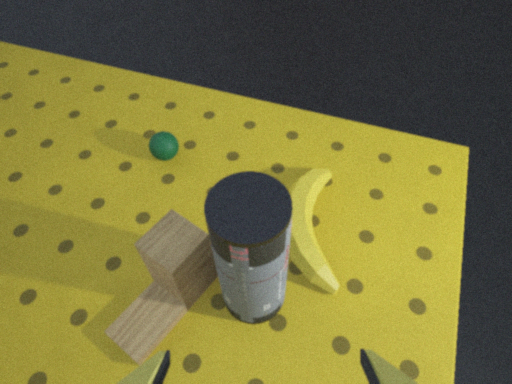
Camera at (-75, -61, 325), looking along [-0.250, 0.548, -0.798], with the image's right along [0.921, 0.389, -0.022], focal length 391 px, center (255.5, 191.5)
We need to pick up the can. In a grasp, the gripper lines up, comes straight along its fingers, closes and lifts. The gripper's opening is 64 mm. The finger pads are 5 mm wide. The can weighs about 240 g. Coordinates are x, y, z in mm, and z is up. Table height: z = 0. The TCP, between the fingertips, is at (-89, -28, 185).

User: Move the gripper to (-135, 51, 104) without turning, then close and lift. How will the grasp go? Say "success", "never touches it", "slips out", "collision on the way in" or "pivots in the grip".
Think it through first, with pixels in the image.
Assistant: Open fingertips: (195, 242) and (294, 241)
Their height above the table: 104 mm
Way in: clear.
The fingers overlap it by 29 mm from their tips.
Width at the pads: 50 mm
Once gripped, the pads press on it about 15° from head-on.
Weight: about 240 g
Center of mass: (251, 257)
The pads can hold that.
Answer: success
